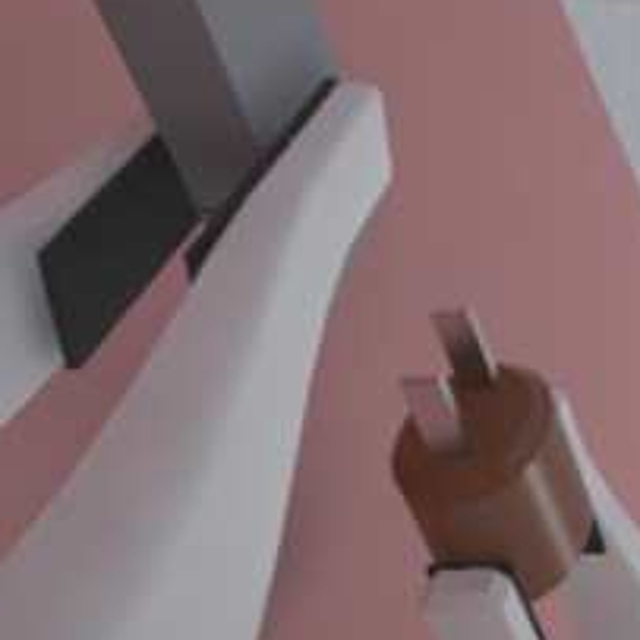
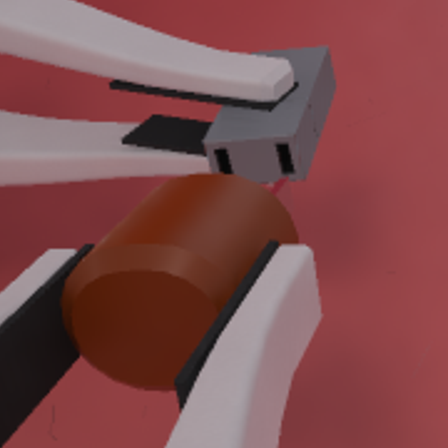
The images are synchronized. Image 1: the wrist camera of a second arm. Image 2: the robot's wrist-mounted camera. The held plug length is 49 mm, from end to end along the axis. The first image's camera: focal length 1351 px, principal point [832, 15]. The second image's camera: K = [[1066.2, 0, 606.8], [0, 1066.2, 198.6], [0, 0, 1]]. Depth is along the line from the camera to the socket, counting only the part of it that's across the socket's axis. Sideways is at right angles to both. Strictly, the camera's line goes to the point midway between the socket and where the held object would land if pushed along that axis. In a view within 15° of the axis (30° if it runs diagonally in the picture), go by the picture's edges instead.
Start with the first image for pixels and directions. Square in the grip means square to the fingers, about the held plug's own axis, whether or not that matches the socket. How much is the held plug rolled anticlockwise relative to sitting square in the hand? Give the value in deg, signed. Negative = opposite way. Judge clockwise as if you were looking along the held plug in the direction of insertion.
+2.6
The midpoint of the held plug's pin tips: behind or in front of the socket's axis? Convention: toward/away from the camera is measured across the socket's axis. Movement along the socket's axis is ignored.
Behind
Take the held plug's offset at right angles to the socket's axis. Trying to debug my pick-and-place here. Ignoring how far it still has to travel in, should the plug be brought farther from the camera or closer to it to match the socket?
Closer
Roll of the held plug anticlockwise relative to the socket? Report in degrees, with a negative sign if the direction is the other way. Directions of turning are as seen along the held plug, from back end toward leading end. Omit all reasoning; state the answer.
+0.2
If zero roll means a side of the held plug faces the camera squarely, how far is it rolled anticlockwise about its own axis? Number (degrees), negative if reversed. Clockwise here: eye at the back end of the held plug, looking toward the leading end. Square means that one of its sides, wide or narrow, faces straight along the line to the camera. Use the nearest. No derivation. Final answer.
+35.7
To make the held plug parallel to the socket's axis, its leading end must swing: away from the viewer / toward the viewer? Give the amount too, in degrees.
Toward, 7.7 deg
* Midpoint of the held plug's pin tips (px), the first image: [435, 344]
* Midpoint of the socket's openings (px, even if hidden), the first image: [317, 251]
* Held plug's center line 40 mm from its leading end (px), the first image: [507, 512]
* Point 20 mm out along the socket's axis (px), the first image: [357, 345]
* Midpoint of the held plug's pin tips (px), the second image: [254, 194]
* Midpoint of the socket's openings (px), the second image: [254, 161]
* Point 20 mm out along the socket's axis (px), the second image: [234, 208]
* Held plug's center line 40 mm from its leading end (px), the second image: [172, 298]
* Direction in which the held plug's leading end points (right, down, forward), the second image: [0.00, -0.40, 0.92]
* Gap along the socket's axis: 28 mm
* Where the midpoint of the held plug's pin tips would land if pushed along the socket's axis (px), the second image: [281, 128]
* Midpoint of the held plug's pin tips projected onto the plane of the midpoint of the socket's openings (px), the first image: [389, 213]
